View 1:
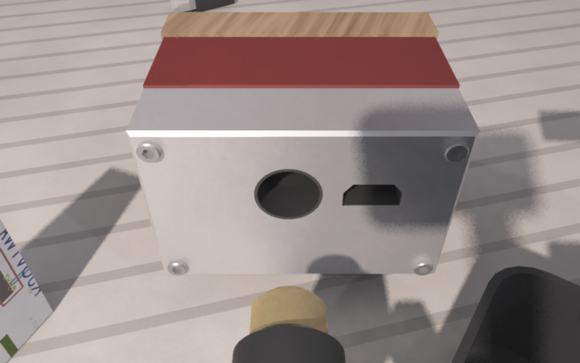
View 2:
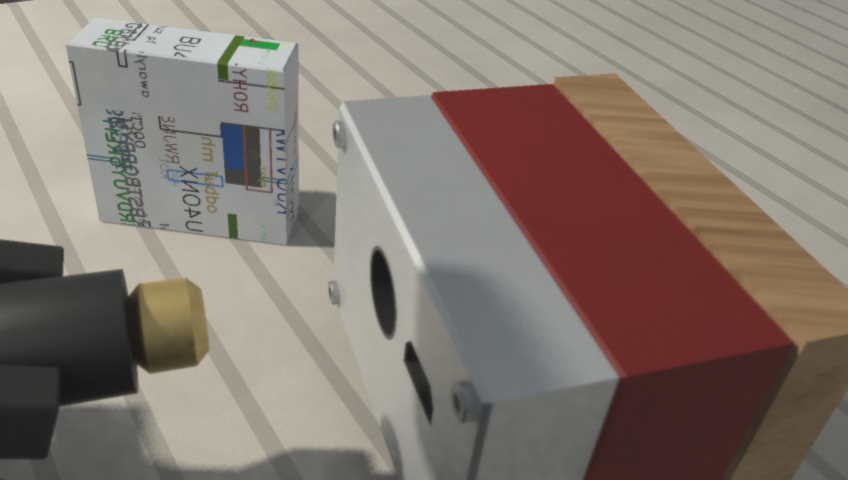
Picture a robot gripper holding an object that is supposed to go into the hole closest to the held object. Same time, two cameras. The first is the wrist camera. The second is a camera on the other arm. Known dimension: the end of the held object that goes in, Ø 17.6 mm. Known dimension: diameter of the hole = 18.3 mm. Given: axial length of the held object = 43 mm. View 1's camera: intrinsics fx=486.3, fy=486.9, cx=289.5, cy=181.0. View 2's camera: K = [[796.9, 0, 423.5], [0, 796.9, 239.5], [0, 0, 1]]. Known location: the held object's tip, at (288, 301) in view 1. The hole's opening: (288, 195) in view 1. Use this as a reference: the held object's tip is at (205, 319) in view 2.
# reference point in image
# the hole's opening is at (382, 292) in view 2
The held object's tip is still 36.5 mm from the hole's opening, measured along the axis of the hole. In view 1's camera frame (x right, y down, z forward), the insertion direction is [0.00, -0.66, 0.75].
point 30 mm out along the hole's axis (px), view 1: (288, 278)
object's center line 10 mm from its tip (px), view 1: (288, 339)
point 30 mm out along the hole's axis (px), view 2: (238, 314)
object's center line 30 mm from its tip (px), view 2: (39, 344)
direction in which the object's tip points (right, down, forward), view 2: [0.94, -0.12, 0.30]
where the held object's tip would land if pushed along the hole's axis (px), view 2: (382, 293)
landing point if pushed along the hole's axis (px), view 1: (288, 195)
